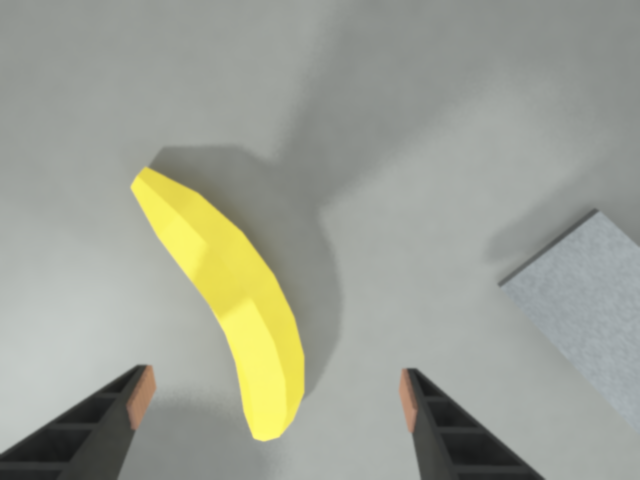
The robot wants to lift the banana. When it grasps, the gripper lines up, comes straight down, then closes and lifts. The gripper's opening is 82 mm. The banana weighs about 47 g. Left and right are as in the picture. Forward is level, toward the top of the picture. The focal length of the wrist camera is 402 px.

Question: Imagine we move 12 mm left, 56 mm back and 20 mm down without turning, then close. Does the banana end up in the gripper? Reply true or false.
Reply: false
